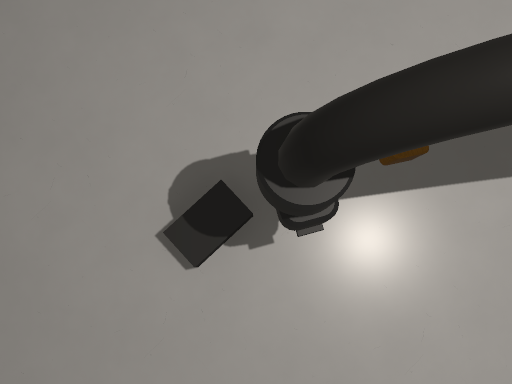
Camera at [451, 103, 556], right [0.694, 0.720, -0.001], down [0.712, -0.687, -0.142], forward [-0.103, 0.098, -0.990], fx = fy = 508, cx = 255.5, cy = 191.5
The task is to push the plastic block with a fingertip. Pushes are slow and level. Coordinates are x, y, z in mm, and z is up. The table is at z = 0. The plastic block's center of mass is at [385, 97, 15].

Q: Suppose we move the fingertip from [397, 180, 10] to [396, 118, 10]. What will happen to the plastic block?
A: It slides, and turns clockwise by about 15° (seen from above).
